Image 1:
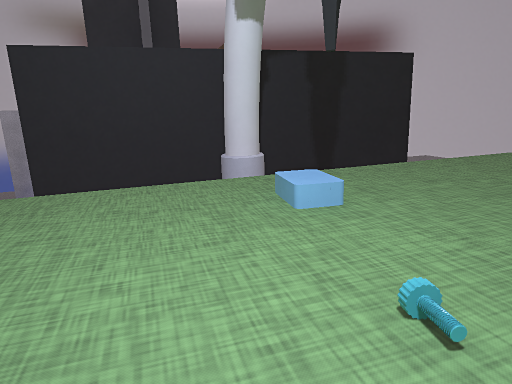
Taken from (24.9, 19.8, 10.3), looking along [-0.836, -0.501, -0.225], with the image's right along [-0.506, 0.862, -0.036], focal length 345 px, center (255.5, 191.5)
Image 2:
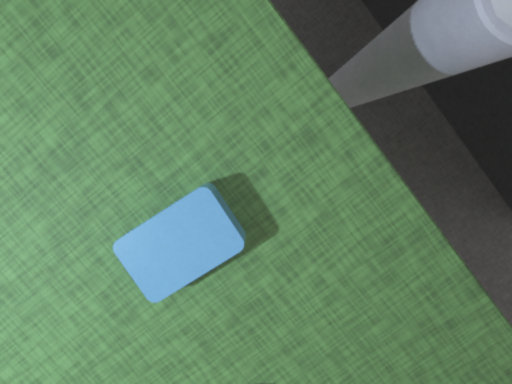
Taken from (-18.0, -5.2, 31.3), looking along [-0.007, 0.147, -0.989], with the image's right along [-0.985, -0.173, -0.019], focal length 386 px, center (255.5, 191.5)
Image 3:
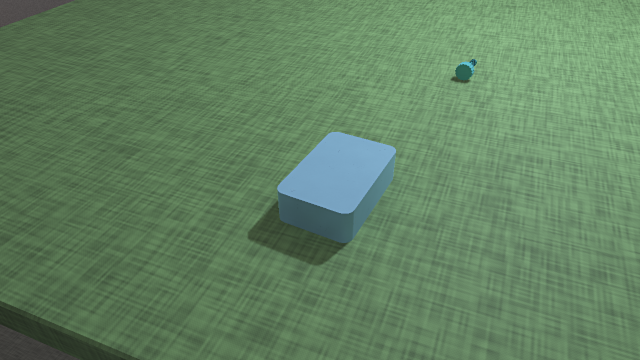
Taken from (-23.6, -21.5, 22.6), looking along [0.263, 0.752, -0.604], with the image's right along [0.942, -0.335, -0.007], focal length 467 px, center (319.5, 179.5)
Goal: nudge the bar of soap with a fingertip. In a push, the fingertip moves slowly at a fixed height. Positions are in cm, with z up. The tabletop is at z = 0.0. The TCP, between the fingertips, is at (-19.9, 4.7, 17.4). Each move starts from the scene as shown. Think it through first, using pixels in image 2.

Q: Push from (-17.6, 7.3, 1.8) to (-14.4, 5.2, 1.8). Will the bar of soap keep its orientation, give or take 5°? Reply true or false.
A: Center of mass: (181, 241)
Path: (231, 289) to (195, 257)
The line of the push goes through the center of mass.
That leaves almost no lever to turn it.
Answer: true

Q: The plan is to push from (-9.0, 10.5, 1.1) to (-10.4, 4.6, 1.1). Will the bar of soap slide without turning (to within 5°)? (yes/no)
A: Center of mass: (181, 241)
Path: (123, 304) to (149, 239)
Looking along the push, its line passes 2.5 cm left of the center of mass.
Pushing on the left turns it clockwise.
Answer: no

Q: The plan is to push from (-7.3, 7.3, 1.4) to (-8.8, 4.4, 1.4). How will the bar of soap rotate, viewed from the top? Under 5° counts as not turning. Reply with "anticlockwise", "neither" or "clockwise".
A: Center of mass: (181, 241)
Path: (106, 265) to (129, 234)
Looking along the push, its line passes 3.7 cm left of the center of mass.
Pushing on the left turns it clockwise.
Answer: clockwise
